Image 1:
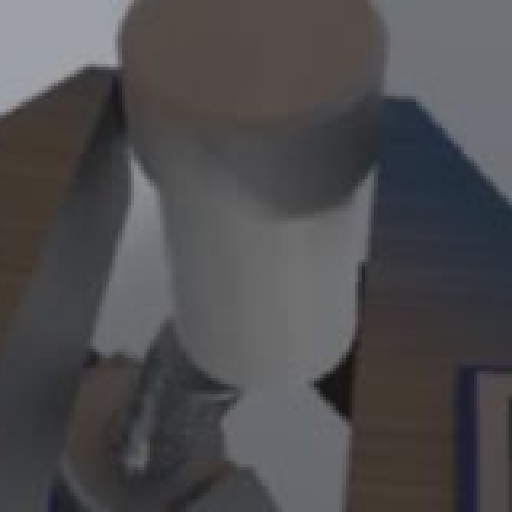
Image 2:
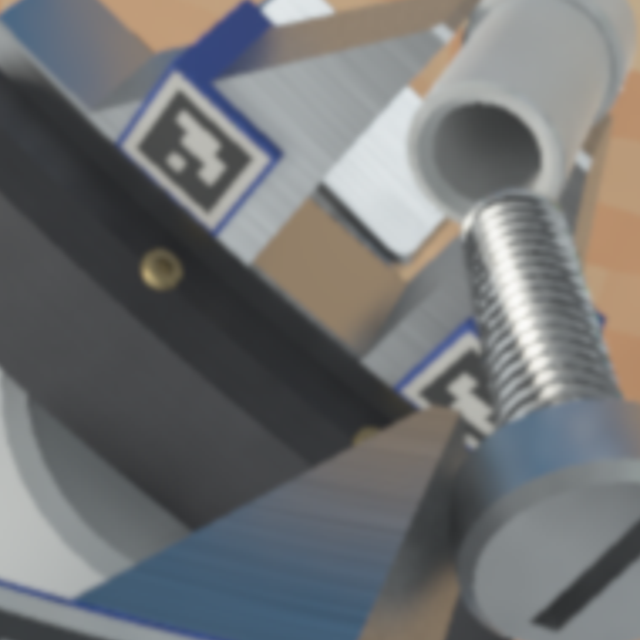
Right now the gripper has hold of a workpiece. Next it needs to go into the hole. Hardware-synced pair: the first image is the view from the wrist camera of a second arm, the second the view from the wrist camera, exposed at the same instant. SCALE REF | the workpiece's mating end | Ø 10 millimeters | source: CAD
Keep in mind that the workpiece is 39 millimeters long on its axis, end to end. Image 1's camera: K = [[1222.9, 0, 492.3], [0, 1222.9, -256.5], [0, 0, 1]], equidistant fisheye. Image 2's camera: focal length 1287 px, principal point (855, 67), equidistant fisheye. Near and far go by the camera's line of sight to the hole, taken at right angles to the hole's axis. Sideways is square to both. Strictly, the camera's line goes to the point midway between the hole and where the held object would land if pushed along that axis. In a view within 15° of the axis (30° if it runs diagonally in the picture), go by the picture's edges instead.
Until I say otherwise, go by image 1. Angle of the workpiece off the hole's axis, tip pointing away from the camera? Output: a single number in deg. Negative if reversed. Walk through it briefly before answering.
Tip at (210, 349)
30 mm back along its center line: (149, 435)
If it were straight, that would be at (229, 493)
The difference has a component of 53.3 px away from the camera
At about 7.56 px/mm, that's 53.3 / 7.56 = 7.1 mm
Its back end leans asin(7.1 / 30) = 14° that way, so its tip points towards the camera
=> -14
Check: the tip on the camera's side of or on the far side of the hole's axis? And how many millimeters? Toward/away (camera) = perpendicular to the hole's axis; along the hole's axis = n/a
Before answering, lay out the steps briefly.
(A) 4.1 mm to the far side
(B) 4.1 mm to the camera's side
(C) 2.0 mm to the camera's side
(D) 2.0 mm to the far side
Tip at (210, 349), hole at (265, 319)
Gap along the axis ≈ 7.5 mm
Pushed straight in, it lands at (204, 303)
Its miss has a component of 18.4 px away from the camera
Scale that way ≈ 9.09 px/mm
Offset = 18.4 / 9.09 = 2.0 mm
=> D
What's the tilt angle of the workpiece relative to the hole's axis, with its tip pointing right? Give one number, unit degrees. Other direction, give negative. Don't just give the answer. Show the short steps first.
Tip at (210, 349)
30 mm back along its center line: (149, 435)
If it were straight, that would be at (229, 493)
The difference has a component of 74.7 px left
At about 8.96 px/mm, that's 74.7 / 8.96 = 8.3 mm
Its back end leans asin(8.3 / 30) = 16° that way, so its tip points right
=> 16
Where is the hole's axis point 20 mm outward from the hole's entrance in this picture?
(272, 430)
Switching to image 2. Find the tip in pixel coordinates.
(514, 232)
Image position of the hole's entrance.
(483, 160)
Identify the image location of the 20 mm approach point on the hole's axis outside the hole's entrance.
(420, 271)
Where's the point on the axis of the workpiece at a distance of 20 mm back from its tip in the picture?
(550, 380)
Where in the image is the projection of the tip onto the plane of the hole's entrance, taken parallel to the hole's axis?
(533, 193)
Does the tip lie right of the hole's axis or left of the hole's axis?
right
